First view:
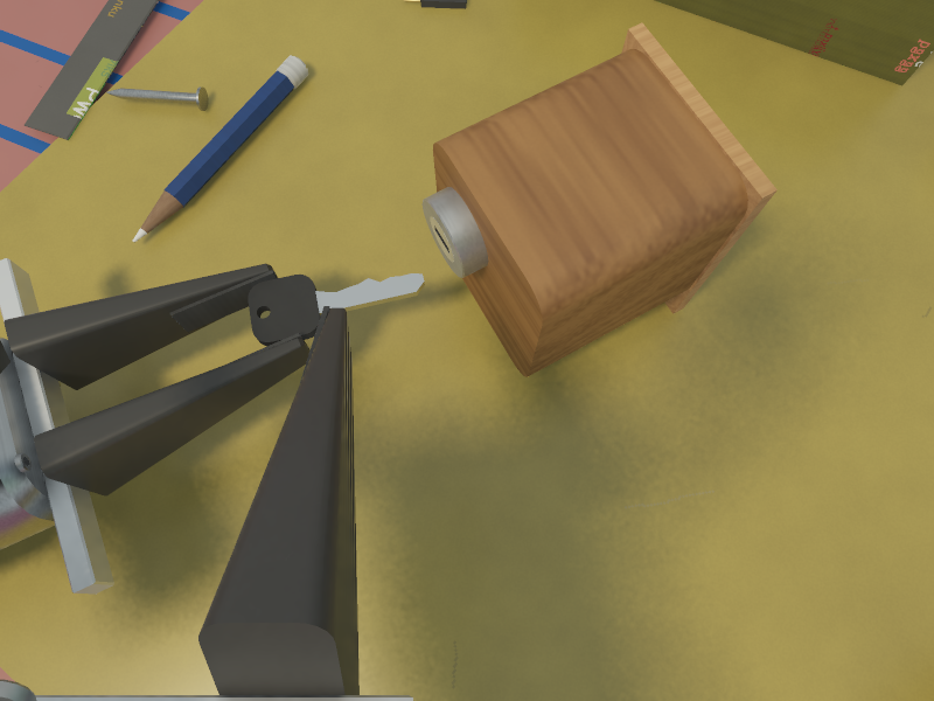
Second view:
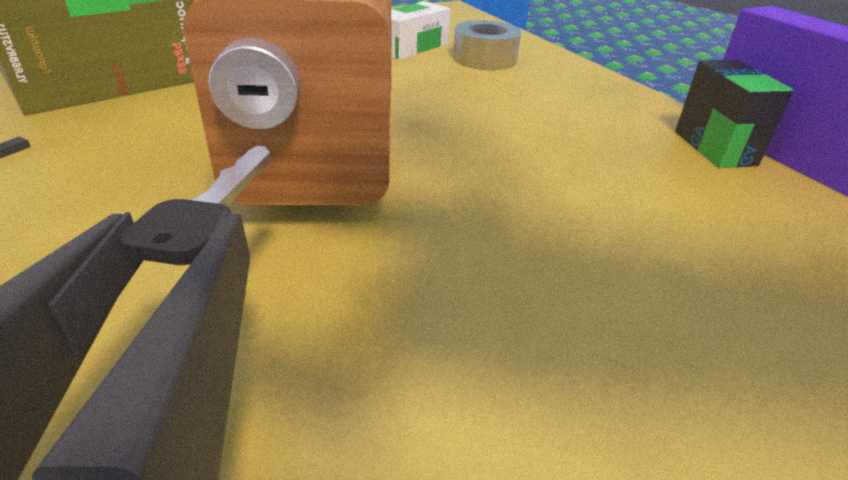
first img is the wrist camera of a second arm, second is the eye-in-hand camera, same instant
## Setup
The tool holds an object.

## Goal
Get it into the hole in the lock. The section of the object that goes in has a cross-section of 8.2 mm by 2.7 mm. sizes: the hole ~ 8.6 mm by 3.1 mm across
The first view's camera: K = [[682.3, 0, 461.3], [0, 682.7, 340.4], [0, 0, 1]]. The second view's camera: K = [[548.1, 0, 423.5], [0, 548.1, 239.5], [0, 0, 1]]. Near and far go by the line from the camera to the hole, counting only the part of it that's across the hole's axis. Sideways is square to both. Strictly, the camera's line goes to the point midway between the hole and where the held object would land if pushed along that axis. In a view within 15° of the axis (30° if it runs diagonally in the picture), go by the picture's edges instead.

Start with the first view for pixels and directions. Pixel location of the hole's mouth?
(442, 239)
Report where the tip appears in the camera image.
(423, 279)
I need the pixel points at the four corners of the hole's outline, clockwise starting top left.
(434, 225), (449, 249), (449, 253), (435, 230)
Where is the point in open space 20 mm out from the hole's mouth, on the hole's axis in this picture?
(378, 271)
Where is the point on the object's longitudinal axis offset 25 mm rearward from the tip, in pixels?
(341, 297)
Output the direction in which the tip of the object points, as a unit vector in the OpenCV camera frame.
[0.97, -0.22, 0.07]
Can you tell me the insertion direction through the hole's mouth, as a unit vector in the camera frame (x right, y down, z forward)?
[0.88, -0.46, 0.14]
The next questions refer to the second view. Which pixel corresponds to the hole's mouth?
(253, 90)
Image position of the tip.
(261, 150)
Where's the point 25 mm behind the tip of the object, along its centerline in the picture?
(217, 193)
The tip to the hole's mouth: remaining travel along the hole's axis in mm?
8 mm
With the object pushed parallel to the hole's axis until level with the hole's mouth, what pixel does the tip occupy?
(266, 138)
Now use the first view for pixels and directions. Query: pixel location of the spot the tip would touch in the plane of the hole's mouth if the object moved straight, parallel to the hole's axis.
(447, 267)
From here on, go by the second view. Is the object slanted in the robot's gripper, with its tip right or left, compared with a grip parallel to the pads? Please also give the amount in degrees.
12° right
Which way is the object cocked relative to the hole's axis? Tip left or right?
right
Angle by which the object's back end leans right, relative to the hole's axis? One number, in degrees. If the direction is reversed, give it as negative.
-14
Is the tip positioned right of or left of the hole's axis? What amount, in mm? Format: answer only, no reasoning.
9 mm right
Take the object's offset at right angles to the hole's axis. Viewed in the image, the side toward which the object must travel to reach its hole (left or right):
Left
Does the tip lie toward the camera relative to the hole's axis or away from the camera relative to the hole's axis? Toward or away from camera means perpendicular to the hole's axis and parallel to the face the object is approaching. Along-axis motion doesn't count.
away
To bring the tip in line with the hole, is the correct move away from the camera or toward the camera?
toward
